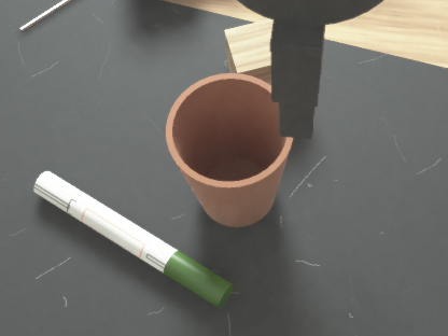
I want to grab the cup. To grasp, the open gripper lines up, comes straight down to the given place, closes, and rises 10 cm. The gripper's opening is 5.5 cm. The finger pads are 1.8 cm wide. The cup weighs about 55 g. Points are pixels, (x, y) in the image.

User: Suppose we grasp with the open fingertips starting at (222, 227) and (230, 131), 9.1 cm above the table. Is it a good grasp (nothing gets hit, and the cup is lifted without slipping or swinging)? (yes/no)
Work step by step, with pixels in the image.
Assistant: Way in: clear.
Between the pads: nothing. They close 0.3 cm short of it.
Answer: no
